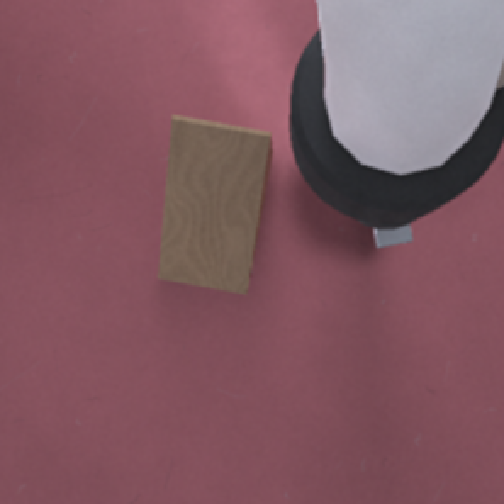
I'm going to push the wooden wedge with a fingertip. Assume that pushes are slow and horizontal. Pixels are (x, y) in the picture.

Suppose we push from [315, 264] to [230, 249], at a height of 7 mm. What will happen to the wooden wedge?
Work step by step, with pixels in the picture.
In the picture, it goes mostly left.
The center of mass is at [217, 189].
The push's line passes below the center of mass.
Pushing left, below the center of mass, turns it clockwise.
Answer: It slides, and turns clockwise by about 20° (seen from above).
